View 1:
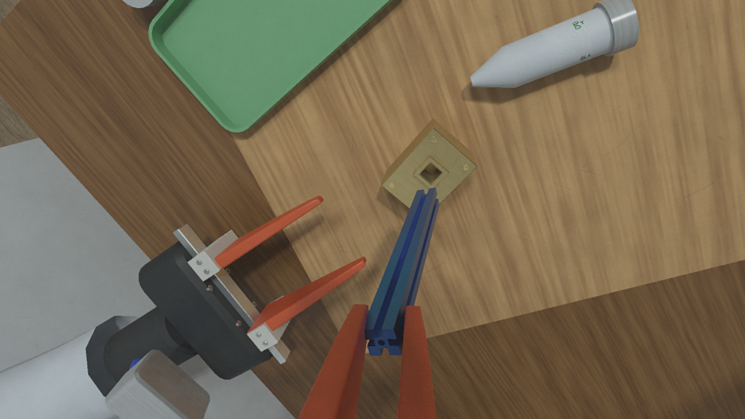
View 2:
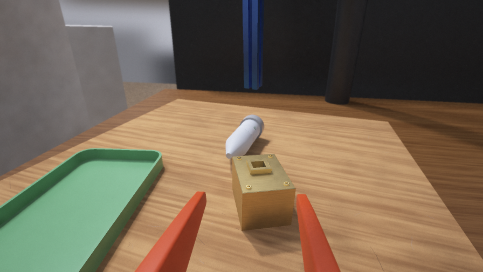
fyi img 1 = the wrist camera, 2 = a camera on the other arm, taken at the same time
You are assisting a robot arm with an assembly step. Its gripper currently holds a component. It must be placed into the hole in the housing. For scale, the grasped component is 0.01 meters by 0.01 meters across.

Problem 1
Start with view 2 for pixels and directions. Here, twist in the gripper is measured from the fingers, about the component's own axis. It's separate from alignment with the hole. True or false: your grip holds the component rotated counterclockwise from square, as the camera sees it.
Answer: True
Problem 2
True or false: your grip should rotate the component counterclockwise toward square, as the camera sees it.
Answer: False
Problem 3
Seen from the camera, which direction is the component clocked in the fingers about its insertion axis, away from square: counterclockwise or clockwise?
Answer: counterclockwise
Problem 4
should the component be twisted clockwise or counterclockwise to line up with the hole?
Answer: counterclockwise
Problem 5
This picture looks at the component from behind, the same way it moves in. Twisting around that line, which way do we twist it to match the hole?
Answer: Counterclockwise.
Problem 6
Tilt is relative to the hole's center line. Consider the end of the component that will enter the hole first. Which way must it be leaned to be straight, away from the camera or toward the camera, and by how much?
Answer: Toward the camera, 8°
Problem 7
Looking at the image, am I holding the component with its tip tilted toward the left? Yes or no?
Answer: No
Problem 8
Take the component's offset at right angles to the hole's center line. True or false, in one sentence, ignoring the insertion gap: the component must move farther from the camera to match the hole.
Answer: False, it must not move farther from the camera.
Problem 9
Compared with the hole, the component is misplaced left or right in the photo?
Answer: Left
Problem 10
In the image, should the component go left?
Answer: No
